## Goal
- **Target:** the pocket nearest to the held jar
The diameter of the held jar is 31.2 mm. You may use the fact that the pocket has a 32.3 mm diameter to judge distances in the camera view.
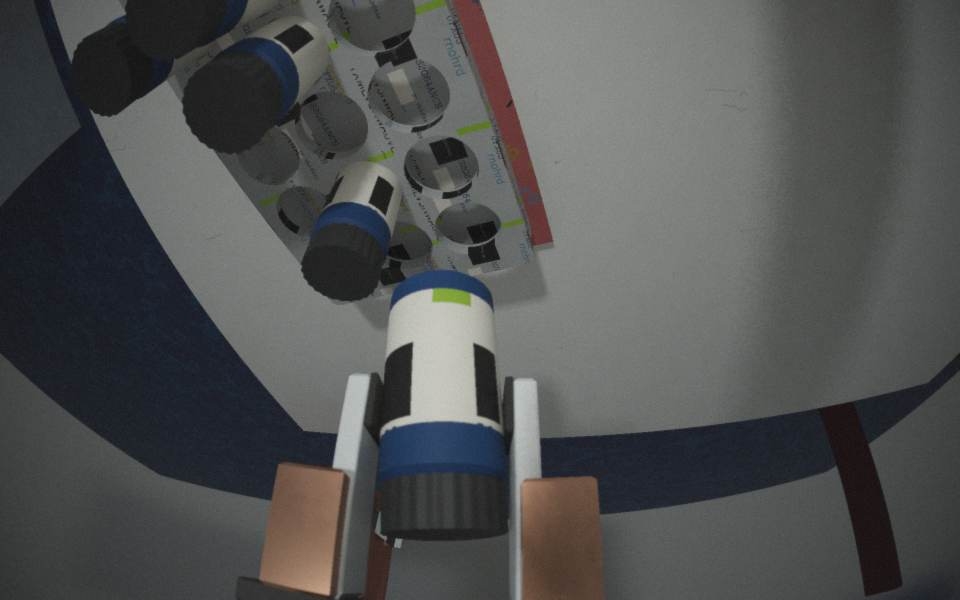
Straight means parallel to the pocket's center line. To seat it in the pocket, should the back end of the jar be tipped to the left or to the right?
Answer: left
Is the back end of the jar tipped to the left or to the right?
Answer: right
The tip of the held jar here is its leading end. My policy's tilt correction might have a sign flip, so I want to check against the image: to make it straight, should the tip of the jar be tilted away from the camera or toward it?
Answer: The tip should be tilted away from the camera.
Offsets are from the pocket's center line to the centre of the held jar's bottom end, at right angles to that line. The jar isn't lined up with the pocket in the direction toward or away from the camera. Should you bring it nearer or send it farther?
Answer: Nearer
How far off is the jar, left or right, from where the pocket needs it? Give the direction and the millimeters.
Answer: 6.3 mm right
